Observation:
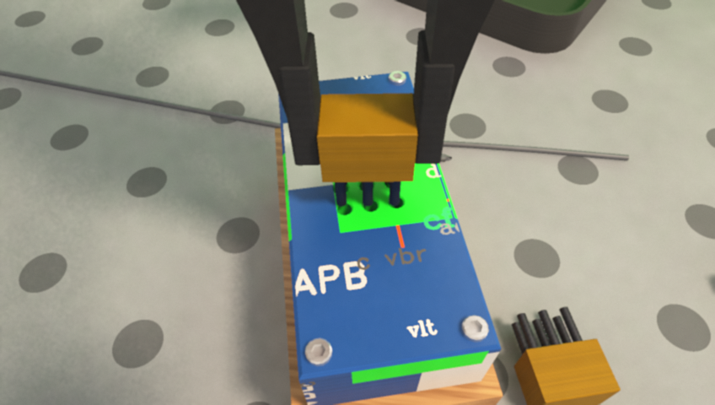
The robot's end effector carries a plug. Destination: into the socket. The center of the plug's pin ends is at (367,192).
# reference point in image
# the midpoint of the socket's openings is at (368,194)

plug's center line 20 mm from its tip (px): (367,144)
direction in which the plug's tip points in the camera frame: [0.02, 0.65, 0.76]
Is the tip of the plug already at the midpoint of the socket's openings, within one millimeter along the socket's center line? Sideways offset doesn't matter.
yes
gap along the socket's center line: 0.5 mm
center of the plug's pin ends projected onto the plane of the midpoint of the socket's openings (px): (367,193)
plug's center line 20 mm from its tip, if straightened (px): (367,147)
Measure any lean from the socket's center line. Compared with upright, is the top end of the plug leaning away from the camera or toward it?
away
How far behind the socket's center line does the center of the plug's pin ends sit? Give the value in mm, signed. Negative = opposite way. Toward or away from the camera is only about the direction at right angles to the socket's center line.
0.4
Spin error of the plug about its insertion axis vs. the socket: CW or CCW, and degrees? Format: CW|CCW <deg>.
CW 8.7
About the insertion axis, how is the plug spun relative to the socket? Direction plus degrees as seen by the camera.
CW 8.7°
